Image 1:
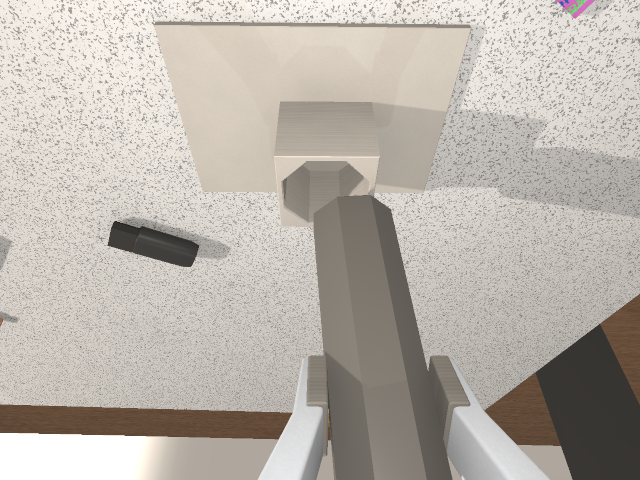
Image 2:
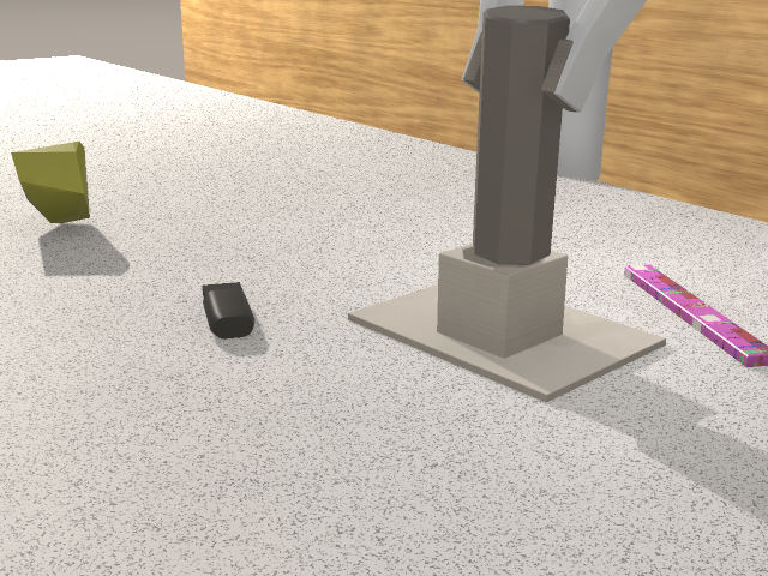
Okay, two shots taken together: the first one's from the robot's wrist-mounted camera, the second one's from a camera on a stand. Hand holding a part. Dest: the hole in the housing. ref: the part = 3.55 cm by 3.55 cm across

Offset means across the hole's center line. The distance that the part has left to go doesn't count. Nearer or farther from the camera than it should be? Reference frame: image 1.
farther
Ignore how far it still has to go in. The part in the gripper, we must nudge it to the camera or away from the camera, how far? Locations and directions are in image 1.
To the camera, 10.0 mm.
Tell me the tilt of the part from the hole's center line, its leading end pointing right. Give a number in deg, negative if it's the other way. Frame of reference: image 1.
-4
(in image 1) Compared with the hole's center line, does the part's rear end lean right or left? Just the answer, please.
right
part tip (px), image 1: (350,219)
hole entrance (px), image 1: (325,195)
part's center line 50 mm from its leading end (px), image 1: (365,316)
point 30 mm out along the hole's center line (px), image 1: (326,245)
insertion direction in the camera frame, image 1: [0.00, -0.78, 0.63]
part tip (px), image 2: (510,250)
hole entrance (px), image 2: (503,254)
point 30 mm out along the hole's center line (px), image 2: (506,194)
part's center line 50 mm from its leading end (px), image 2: (517,149)
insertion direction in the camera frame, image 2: [-0.01, 0.94, 0.34]
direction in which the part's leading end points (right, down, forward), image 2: [0.00, 0.90, 0.43]
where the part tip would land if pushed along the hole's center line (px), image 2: (510,263)
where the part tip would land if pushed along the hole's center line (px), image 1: (350,209)
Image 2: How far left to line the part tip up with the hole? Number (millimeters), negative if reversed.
3.4
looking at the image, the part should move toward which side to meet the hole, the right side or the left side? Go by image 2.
the left side
